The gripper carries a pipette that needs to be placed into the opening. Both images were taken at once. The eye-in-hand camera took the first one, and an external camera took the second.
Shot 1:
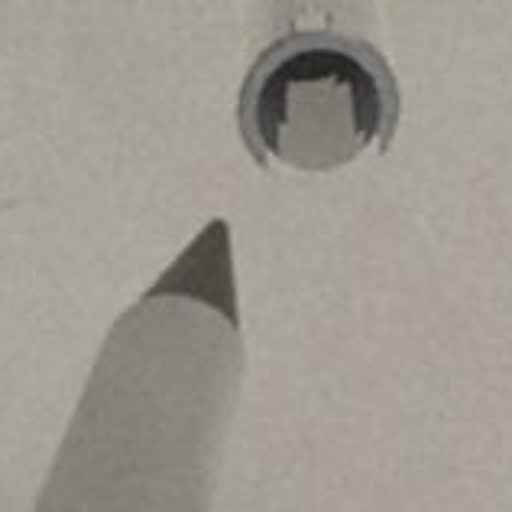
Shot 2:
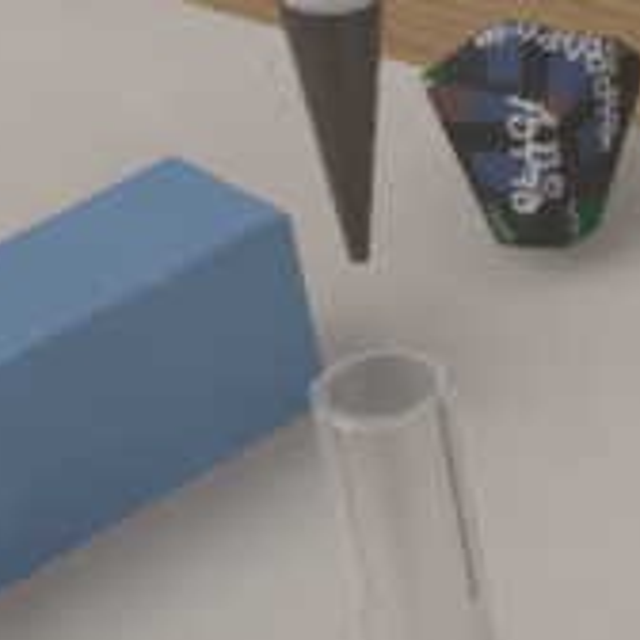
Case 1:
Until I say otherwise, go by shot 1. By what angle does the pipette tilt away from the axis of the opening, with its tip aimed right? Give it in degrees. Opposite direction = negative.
+5
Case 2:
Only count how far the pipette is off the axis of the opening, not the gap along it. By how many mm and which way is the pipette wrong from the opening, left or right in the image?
7 mm left
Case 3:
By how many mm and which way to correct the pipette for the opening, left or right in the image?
7 mm right
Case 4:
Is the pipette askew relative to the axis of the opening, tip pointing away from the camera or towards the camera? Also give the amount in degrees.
1 deg away
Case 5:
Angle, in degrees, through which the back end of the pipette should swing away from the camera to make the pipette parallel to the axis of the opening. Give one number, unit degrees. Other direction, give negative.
+1
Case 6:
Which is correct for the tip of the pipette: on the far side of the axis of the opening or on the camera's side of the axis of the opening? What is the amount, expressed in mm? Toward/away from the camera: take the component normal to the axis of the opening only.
7 mm to the far side
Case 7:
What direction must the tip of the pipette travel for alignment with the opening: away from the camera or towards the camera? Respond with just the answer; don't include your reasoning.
Towards
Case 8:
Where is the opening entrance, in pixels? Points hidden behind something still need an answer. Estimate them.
(318, 111)
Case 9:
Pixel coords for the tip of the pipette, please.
(217, 229)
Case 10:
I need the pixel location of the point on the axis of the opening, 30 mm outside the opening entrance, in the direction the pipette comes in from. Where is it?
(329, 267)
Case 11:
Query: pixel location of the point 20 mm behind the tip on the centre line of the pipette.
(182, 338)
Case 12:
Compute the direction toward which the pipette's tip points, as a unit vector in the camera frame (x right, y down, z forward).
[0.18, -0.50, 0.85]
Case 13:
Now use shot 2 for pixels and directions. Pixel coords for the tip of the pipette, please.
(359, 258)
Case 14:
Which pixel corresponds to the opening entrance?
(381, 385)
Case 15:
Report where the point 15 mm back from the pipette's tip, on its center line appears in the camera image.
(340, 91)
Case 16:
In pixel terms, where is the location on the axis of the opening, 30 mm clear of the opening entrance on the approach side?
(316, 56)
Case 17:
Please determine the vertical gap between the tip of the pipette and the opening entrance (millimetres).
6
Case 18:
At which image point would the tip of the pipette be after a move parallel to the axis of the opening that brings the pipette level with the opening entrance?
(371, 321)
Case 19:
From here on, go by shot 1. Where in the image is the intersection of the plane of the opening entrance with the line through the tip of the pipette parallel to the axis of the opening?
(219, 199)
